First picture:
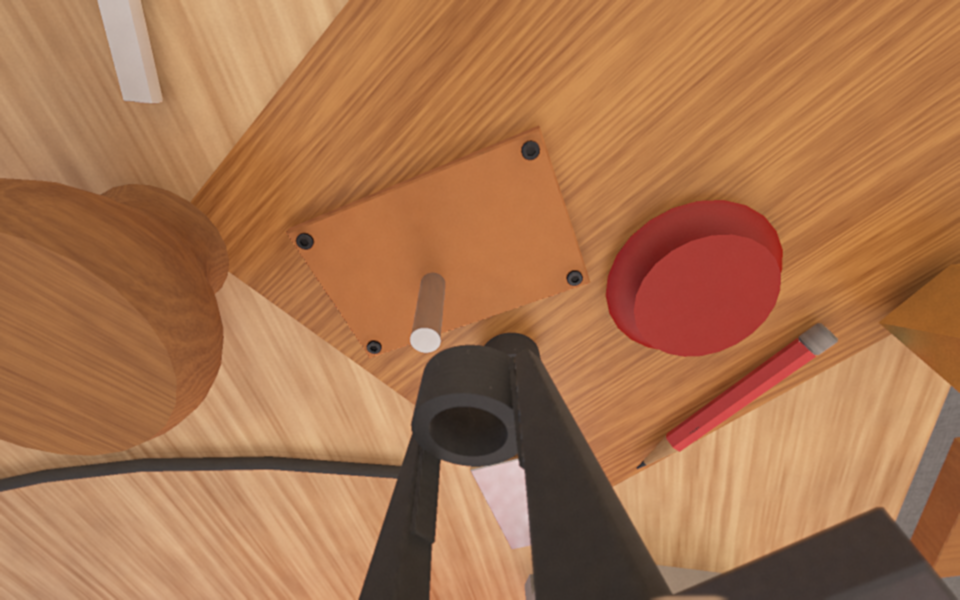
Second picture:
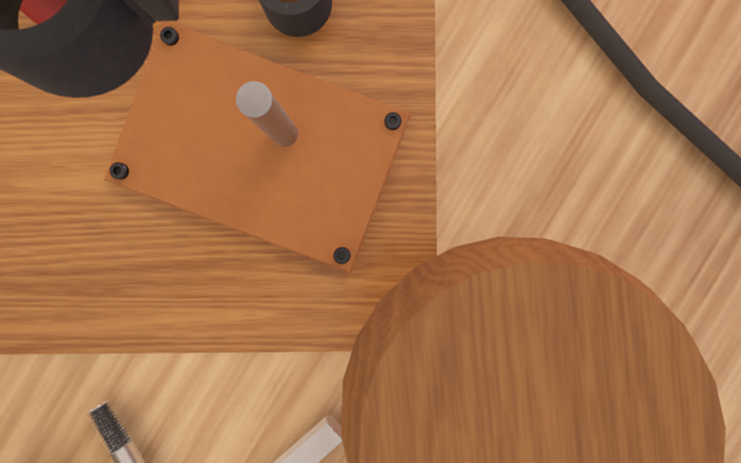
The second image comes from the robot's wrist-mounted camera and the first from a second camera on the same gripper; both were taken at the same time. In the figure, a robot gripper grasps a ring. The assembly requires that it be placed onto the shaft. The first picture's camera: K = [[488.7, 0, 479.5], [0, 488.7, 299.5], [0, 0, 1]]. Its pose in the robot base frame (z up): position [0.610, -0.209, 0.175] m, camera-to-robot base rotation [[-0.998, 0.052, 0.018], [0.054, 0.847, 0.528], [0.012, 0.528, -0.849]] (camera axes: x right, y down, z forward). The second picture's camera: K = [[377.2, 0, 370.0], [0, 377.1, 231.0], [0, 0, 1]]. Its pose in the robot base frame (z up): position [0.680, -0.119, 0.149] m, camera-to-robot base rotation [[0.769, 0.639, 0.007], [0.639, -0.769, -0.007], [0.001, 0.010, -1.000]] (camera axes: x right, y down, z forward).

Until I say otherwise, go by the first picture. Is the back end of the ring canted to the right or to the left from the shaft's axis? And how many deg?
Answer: 5° left
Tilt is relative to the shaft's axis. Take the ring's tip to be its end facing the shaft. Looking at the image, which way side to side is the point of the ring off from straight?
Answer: Right
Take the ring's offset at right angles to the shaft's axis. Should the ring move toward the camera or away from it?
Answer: away
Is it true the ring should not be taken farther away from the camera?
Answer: No
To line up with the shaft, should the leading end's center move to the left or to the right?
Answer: Left
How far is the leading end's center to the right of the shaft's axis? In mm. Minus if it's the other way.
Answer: 15.1
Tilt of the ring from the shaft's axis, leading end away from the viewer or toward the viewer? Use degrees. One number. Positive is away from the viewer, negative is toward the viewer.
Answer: -6
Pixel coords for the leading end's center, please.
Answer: (474, 382)
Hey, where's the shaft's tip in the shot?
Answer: (425, 340)
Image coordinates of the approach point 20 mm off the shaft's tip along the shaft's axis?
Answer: (419, 380)
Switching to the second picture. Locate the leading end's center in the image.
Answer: (75, 24)
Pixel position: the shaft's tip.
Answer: (253, 99)
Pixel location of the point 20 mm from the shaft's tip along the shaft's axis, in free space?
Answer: (226, 69)
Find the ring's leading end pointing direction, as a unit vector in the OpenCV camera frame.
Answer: [-0.14, 0.00, 0.99]
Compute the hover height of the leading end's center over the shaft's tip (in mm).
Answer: 36.5
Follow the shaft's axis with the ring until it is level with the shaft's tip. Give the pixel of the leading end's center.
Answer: (177, 95)
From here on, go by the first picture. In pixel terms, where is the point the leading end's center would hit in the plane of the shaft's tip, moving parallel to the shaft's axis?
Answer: (474, 305)
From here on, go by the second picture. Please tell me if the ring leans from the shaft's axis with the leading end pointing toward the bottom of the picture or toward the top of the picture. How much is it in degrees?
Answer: 0°
